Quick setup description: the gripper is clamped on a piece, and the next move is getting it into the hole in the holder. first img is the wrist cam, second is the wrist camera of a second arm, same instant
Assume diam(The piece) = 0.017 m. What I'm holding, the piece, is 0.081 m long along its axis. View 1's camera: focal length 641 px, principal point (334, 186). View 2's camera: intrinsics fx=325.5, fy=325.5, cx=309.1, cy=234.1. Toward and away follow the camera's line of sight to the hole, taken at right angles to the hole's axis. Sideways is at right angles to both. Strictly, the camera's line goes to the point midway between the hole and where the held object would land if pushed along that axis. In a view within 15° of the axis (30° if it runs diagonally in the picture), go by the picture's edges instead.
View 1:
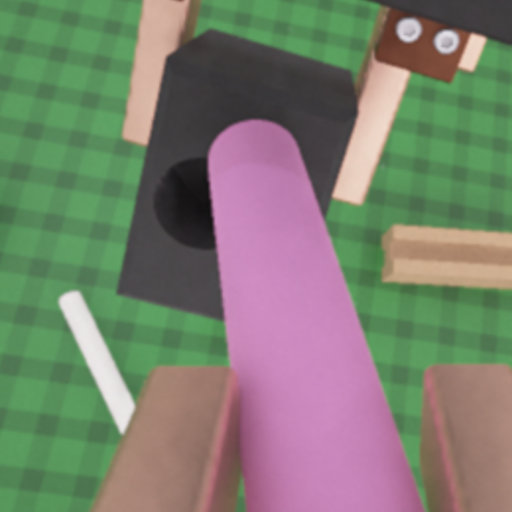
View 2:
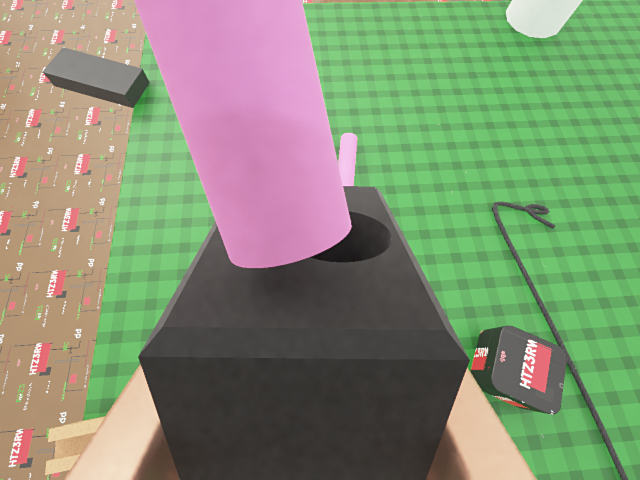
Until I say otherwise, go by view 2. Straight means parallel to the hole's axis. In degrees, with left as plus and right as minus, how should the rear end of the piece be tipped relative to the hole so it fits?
-16°
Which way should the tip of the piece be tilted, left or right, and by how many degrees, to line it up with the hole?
Left, 16 degrees
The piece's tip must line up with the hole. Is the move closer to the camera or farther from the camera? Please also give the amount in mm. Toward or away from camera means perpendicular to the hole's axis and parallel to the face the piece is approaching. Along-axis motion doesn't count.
14.7 mm farther
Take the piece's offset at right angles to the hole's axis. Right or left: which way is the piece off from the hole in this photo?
It's off to the left.
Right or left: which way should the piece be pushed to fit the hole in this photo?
It should be pushed to the right.
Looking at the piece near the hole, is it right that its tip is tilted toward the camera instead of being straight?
Yes
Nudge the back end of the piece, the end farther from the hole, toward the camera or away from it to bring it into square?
Toward the camera
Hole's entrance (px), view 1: (203, 205)
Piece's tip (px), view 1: (254, 160)
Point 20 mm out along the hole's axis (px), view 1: (182, 247)
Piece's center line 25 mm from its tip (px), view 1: (272, 241)
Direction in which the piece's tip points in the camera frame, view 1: [-0.22, -0.53, 0.82]
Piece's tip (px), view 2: (290, 237)
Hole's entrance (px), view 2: (336, 232)
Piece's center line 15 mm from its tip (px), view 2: (257, 125)
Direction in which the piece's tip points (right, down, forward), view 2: [0.25, 0.91, 0.33]
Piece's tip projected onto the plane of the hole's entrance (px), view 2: (290, 278)
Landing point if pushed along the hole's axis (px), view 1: (258, 150)
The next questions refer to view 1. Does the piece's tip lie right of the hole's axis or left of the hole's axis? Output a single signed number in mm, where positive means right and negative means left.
+5.7
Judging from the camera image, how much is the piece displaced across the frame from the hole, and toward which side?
5.7 mm toward the right
